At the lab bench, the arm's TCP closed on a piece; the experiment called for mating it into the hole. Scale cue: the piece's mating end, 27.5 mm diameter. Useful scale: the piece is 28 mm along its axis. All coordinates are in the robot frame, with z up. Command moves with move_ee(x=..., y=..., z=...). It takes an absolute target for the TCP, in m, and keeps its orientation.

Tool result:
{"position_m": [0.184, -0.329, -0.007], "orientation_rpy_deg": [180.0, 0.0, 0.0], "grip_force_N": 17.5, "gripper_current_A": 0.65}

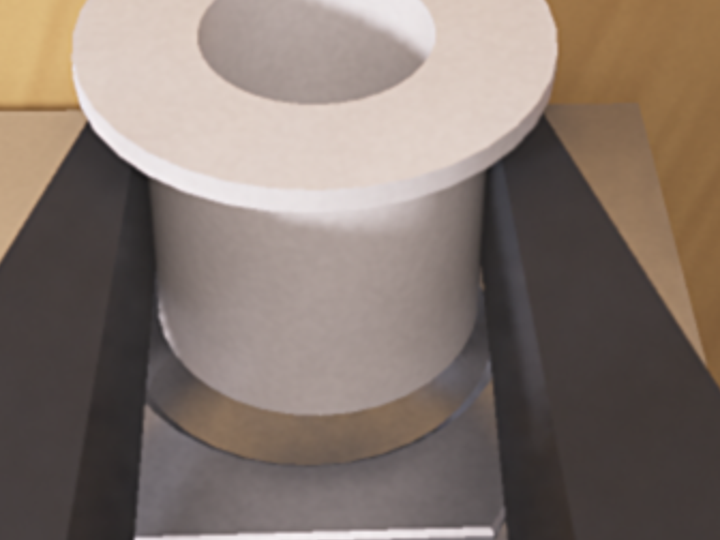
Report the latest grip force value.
17.5 N

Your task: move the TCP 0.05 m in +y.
move_ee(x=0.184, y=-0.279, z=-0.007)
